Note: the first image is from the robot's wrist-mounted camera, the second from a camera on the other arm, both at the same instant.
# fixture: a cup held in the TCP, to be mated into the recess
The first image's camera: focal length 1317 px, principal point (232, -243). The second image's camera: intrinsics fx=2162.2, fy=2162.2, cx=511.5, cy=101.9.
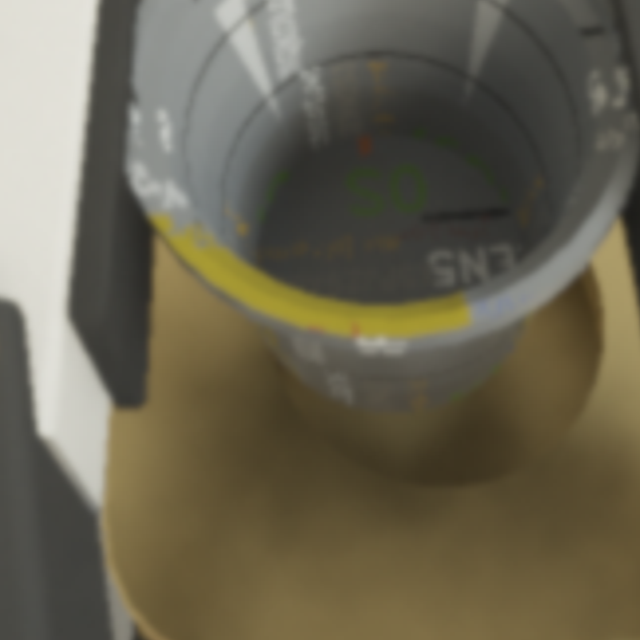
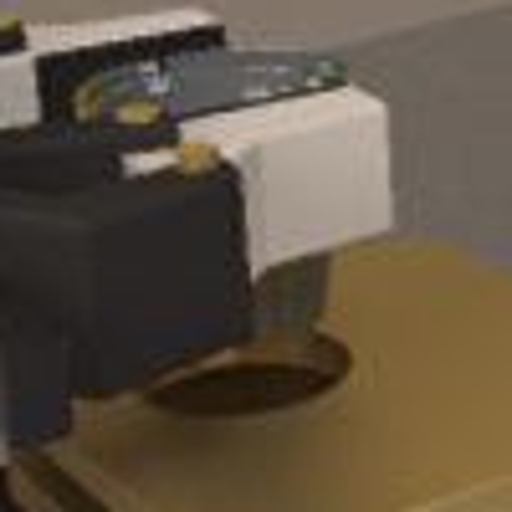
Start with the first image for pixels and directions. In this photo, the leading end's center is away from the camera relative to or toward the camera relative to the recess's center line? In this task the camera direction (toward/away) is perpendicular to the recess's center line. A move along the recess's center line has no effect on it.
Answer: away
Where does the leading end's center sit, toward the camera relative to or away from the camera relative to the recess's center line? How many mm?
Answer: away, 1.1 mm
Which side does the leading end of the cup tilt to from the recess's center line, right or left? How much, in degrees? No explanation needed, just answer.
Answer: 0°
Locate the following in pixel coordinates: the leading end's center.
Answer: (387, 260)
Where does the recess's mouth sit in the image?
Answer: (432, 303)
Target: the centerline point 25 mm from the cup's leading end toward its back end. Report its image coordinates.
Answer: (375, 101)
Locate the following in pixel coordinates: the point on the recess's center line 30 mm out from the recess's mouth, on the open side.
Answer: (429, 122)
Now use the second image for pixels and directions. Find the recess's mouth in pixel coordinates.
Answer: (240, 367)
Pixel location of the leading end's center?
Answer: (235, 313)
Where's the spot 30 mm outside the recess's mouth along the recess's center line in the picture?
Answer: (221, 131)
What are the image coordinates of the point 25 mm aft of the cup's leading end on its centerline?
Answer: (219, 116)
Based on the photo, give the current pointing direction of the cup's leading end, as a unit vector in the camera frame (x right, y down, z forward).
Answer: [0.04, 0.95, 0.30]
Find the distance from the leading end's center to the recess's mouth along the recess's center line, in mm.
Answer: 5.7 mm
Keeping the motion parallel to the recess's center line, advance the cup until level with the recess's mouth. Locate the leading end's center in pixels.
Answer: (238, 356)
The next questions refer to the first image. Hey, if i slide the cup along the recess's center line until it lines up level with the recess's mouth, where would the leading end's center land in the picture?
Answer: (389, 289)
